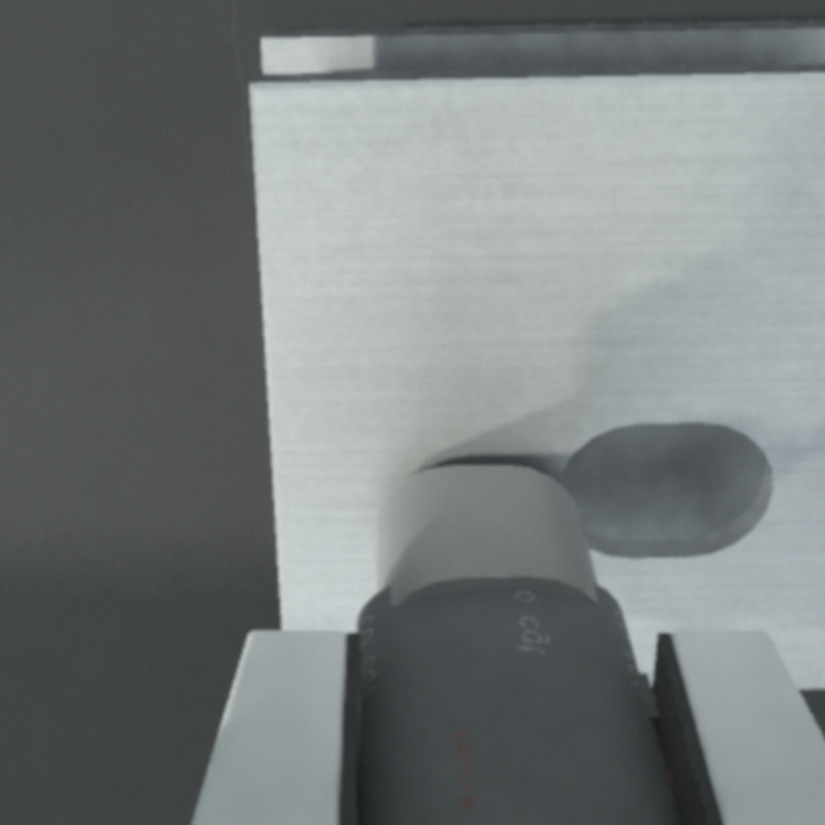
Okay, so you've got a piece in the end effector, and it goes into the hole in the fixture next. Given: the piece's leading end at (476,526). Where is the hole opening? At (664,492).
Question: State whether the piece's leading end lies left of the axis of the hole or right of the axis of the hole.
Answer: Left

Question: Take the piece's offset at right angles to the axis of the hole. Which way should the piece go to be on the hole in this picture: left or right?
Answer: right

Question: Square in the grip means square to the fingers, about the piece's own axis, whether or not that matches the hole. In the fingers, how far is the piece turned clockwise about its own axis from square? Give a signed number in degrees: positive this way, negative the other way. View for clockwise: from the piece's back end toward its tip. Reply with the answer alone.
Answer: 0

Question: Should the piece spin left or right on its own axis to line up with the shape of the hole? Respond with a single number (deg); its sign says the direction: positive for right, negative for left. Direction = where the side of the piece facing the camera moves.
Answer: -1
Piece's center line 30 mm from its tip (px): (512,781)
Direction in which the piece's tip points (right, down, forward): [-0.03, -0.42, 0.91]
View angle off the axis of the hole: 37 deg
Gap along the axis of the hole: 1 mm
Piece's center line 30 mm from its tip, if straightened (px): (506,780)
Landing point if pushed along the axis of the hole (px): (475,518)
